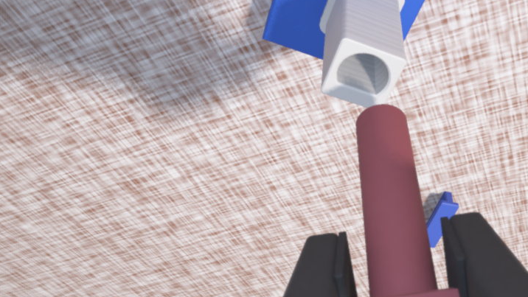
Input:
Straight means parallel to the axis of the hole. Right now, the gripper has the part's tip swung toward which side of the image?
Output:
Left
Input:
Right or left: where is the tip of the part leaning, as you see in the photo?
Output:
left
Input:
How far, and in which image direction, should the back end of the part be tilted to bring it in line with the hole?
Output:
2.9° to the left
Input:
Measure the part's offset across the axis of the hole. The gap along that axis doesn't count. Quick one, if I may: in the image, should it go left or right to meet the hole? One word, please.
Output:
left
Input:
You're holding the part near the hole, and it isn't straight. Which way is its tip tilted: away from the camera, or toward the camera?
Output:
toward
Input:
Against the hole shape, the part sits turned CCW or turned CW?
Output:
CCW
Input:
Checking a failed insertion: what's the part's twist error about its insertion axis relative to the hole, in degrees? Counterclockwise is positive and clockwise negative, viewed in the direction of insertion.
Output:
30.1°
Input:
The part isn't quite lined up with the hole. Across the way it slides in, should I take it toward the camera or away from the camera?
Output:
toward
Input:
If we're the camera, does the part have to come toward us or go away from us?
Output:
toward us
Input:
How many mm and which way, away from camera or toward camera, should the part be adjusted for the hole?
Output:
5.3 mm toward the camera.
